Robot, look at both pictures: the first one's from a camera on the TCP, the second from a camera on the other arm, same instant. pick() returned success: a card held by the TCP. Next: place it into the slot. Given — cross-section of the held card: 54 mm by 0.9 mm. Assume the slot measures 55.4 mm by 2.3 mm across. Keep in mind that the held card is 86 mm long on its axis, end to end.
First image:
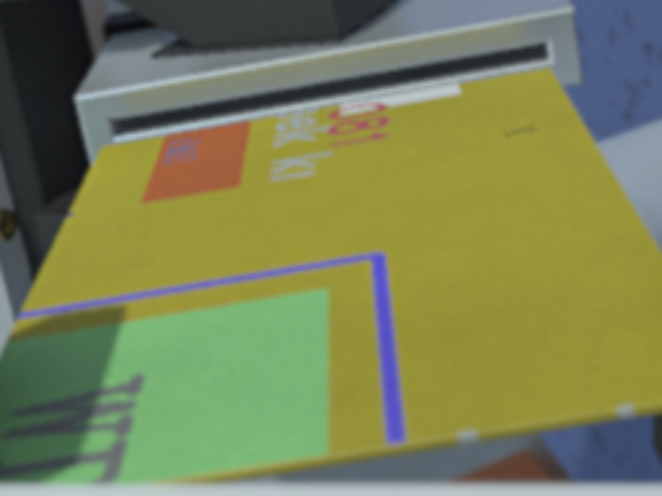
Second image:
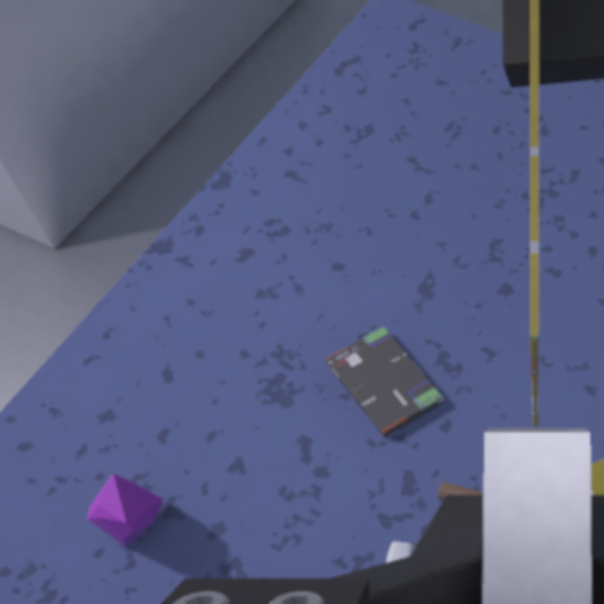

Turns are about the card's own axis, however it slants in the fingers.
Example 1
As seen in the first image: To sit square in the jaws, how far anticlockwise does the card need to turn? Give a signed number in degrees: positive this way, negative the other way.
-10

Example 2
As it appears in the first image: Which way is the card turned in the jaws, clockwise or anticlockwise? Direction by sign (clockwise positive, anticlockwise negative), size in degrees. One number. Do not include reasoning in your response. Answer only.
-10

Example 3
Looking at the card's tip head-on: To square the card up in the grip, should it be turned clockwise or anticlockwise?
Anticlockwise

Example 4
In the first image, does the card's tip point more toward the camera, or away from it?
Away
